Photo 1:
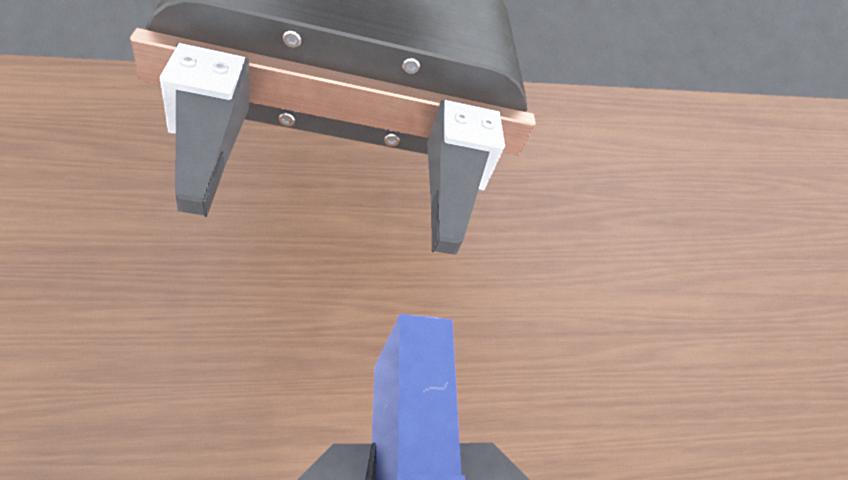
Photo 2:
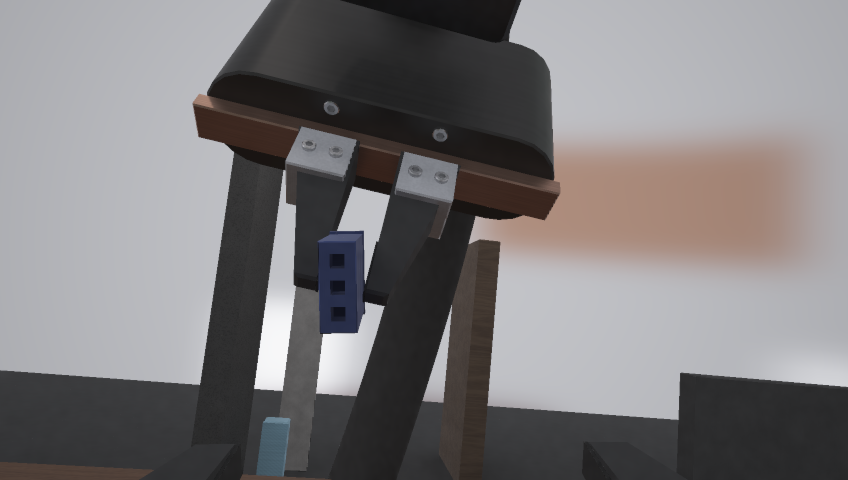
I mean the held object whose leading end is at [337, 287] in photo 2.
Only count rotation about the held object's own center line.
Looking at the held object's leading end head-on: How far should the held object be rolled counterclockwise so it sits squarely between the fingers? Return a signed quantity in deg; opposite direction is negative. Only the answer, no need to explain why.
-14

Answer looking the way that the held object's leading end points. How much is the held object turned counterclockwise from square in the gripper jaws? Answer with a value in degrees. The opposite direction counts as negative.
-14
